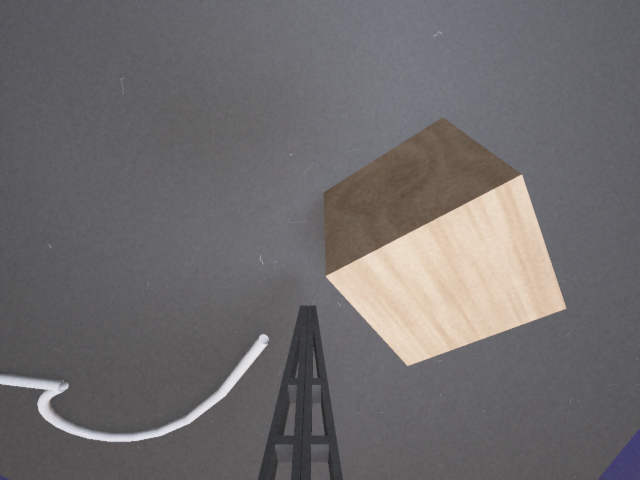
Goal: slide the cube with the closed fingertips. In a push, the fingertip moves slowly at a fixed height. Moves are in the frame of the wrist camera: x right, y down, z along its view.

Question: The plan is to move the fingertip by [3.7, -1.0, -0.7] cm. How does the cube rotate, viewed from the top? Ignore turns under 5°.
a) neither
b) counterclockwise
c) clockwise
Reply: b
